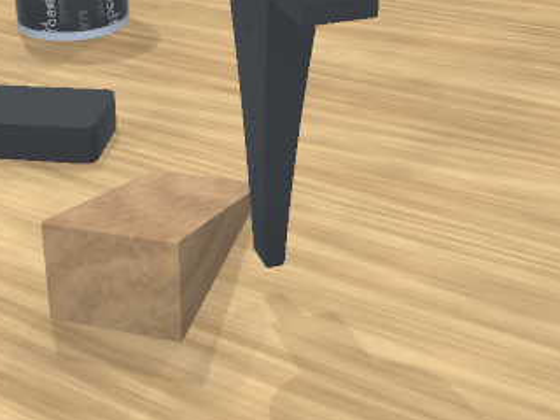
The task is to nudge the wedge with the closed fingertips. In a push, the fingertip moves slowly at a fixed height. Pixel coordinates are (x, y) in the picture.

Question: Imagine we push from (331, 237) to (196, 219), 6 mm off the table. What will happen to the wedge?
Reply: It slides, and turns counterclockwise by about 20° (seen from above).
